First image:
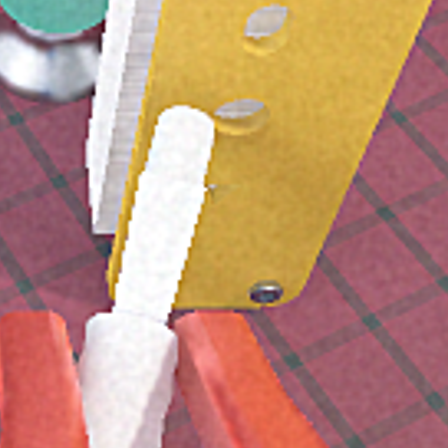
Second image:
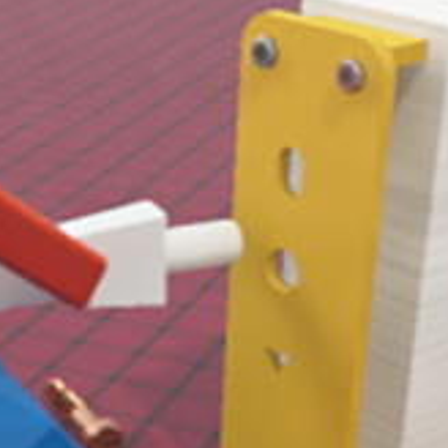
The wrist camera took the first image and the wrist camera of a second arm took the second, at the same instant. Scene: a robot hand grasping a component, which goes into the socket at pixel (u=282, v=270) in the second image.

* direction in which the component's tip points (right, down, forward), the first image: [0.30, -0.77, 0.57]
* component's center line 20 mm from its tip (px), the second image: [115, 259]
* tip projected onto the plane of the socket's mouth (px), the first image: [183, 99]

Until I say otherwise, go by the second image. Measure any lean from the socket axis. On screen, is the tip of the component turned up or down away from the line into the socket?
down

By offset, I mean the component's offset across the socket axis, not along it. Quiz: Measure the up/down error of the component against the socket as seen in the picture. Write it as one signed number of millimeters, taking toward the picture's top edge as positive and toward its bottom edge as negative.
+6.6 mm

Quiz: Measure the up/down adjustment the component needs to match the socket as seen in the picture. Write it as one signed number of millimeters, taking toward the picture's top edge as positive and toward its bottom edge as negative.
-6.6 mm
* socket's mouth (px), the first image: [241, 117]
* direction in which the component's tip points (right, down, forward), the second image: [0.93, -0.20, 0.32]

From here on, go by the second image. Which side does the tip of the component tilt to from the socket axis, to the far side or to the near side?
near side
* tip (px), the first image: [186, 124]
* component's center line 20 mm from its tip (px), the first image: [151, 267]
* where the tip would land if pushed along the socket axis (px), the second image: [250, 236]

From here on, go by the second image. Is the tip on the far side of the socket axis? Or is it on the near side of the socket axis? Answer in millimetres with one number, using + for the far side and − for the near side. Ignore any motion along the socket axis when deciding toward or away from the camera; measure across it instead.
4.9

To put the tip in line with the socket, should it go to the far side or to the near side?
near side
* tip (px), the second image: [233, 241]
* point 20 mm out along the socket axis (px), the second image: [187, 300]
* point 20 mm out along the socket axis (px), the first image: [267, 260]
